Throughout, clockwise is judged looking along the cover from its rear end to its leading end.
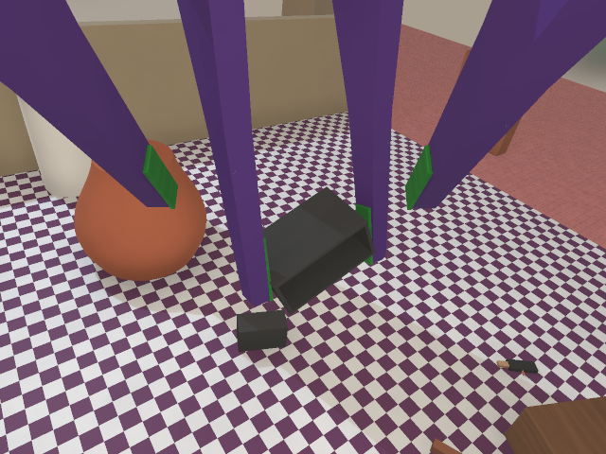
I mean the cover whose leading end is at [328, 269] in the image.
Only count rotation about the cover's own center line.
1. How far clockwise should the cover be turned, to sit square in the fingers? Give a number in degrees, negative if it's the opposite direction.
-25
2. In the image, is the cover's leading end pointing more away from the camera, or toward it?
toward
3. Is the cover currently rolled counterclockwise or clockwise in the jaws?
clockwise
